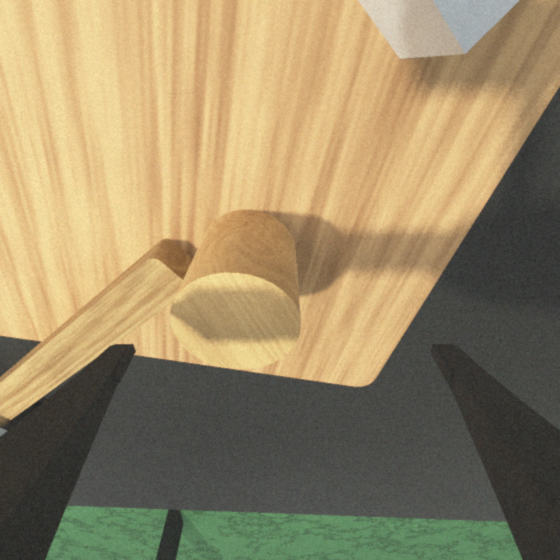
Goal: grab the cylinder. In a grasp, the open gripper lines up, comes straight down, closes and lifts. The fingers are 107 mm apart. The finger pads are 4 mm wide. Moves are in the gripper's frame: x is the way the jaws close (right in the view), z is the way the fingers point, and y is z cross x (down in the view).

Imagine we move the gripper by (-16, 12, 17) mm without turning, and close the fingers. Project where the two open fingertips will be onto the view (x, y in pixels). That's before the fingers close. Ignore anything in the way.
(122, 336) and (369, 336)

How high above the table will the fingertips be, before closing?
70 mm

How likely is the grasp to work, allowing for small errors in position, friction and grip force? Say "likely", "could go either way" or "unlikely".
unlikely
